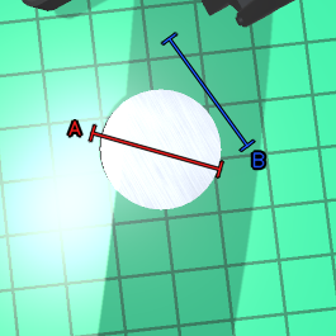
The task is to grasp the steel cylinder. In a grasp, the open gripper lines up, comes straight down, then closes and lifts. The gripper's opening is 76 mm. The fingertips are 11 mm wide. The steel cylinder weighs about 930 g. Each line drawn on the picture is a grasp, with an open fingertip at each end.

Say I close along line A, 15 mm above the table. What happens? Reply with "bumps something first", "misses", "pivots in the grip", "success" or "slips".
success
